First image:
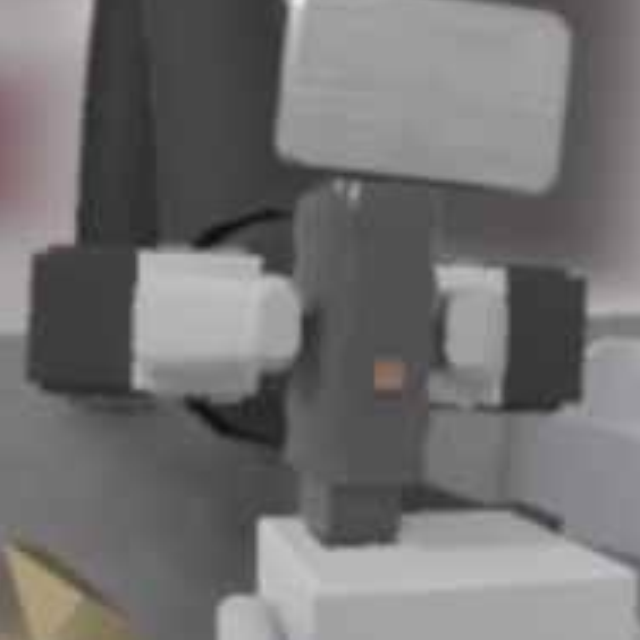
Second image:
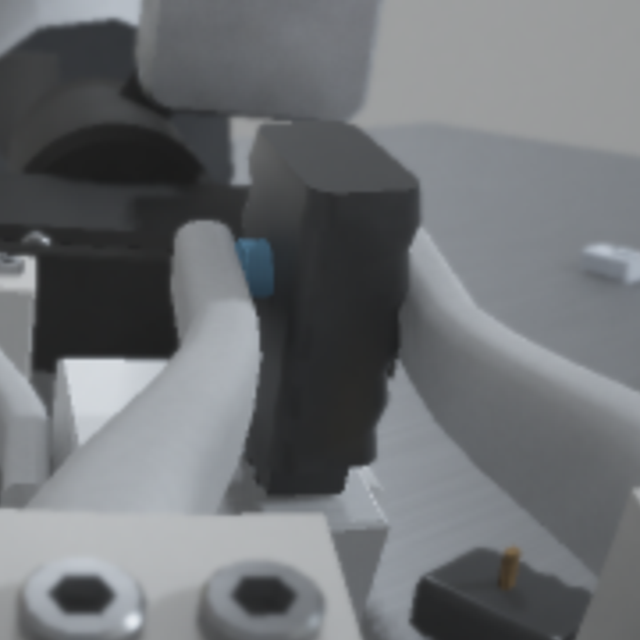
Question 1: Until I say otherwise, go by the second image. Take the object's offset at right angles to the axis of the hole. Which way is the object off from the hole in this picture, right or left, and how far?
Right, 0.6 mm

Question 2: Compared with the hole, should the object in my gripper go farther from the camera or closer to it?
It should go farther from the camera.

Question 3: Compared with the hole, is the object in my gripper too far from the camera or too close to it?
It's too close to the camera.

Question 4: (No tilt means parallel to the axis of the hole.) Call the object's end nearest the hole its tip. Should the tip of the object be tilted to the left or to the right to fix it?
The tip should be tilted to the left.
